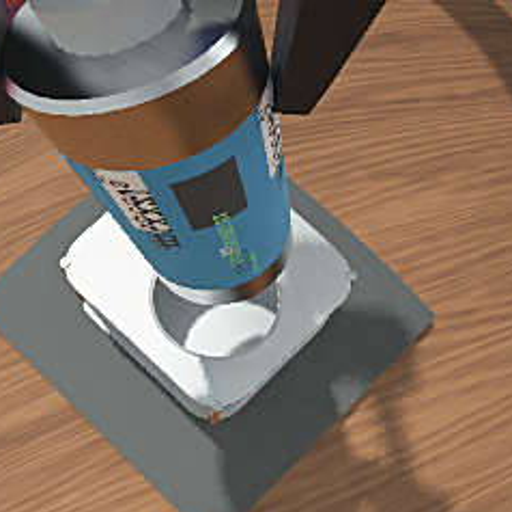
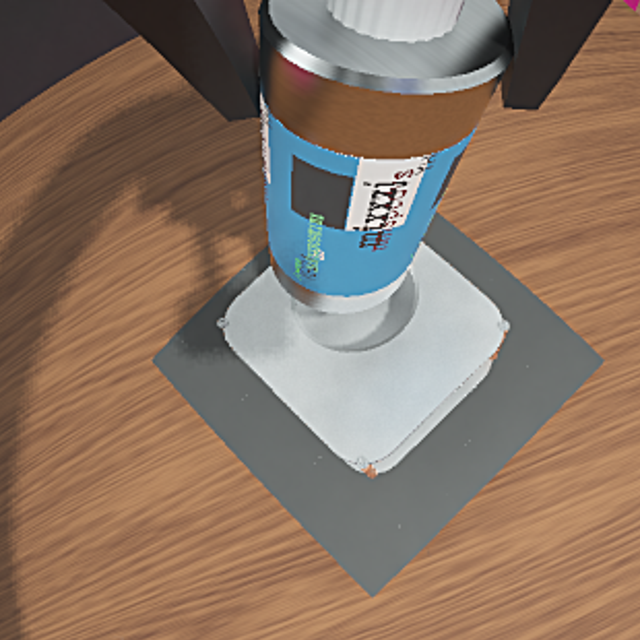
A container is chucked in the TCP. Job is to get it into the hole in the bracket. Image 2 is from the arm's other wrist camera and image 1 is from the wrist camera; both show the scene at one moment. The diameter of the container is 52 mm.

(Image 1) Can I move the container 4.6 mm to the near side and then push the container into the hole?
No. Tilt the container's top 12.8° right, pivoting on its bottom. Then make that move, and guide it straight in.
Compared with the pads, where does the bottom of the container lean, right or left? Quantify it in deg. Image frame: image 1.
12.8° right
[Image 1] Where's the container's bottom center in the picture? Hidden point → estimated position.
x=220, y=240
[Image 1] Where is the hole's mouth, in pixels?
x=216, y=295
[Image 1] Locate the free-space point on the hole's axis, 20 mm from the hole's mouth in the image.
x=218, y=278
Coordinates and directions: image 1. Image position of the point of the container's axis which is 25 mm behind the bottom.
x=207, y=208
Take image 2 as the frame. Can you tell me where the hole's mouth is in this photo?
x=354, y=291
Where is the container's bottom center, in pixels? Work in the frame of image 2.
x=340, y=252
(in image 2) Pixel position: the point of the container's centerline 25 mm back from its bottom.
x=346, y=217
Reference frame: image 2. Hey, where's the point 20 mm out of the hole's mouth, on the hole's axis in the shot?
x=348, y=272
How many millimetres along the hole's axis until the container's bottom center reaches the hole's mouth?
46.0 mm
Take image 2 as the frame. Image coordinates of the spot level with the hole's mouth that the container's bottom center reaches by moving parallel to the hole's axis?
x=354, y=301
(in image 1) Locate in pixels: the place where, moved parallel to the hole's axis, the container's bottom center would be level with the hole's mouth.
x=215, y=285
